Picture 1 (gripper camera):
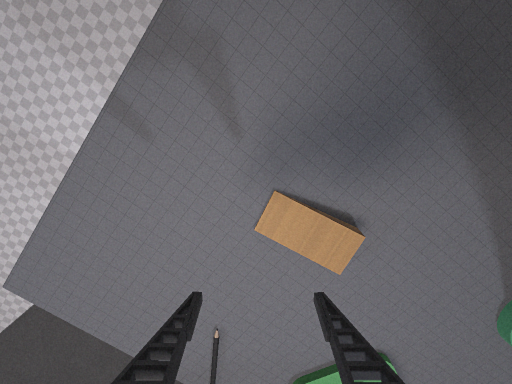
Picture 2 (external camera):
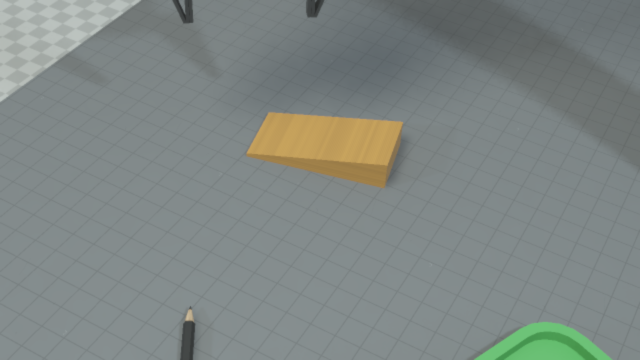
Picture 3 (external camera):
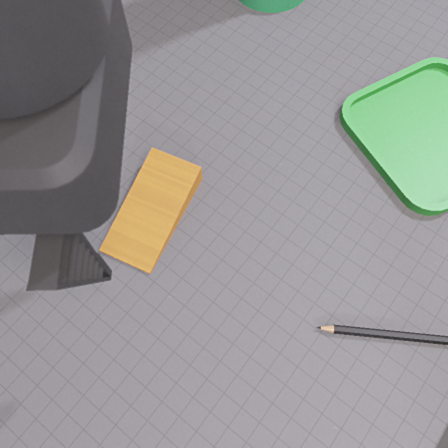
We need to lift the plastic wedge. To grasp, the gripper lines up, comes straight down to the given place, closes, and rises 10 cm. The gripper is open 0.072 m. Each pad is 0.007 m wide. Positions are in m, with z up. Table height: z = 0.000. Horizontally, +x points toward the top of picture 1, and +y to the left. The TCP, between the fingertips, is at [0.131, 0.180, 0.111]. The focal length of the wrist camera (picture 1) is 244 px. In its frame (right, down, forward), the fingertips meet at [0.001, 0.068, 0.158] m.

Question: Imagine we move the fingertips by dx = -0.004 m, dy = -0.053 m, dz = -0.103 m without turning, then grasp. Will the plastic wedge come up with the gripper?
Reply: No.

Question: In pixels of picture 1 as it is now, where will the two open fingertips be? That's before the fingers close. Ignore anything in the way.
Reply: [274, 230] and [342, 230]

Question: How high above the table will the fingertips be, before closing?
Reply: 0.008 m

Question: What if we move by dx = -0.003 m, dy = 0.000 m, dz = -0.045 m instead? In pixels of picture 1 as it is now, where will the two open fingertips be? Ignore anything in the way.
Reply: [214, 261] and [301, 261]

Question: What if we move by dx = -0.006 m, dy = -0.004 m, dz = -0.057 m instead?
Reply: [221, 255] and [303, 255]

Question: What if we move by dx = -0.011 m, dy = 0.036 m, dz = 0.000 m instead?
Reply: [149, 309] and [257, 310]

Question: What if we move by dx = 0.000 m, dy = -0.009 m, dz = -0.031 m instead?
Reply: [223, 267] and [316, 267]

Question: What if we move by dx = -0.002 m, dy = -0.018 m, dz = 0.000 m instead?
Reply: [230, 298] and [341, 299]

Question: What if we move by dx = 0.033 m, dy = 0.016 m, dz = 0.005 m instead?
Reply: [170, 256] and [292, 256]

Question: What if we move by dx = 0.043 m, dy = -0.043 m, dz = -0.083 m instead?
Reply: [266, 193] and [344, 193]

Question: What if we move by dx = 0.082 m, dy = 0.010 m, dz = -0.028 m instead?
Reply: [188, 163] and [298, 163]
